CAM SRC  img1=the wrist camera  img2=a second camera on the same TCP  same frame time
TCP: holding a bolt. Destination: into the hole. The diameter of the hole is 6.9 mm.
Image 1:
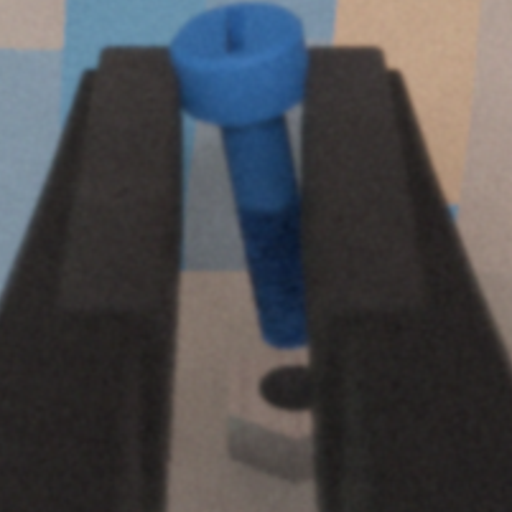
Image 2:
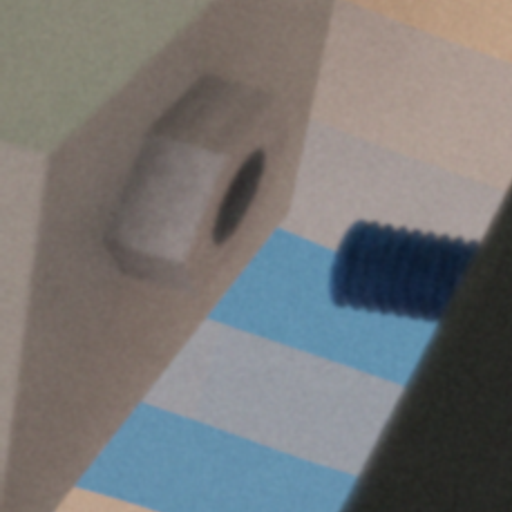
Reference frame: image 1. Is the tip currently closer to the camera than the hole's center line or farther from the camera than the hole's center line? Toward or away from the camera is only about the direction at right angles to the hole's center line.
Closer
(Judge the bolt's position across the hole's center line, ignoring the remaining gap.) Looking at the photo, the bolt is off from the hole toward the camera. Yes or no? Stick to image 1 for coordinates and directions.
Yes
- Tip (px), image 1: [293, 330]
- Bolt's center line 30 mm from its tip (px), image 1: [237, 40]
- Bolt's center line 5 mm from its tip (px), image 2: [421, 274]
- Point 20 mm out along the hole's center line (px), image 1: [297, 205]
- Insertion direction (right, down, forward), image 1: [0.00, 0.93, 0.36]
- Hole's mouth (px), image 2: [239, 196]
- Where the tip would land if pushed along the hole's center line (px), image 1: [292, 410]
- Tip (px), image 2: [346, 261]
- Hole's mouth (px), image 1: [294, 387]
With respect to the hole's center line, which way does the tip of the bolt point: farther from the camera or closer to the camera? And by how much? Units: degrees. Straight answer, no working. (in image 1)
0°
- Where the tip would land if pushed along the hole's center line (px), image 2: [215, 221]
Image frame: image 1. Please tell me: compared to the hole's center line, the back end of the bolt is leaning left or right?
Left
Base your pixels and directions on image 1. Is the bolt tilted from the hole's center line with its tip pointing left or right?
Right
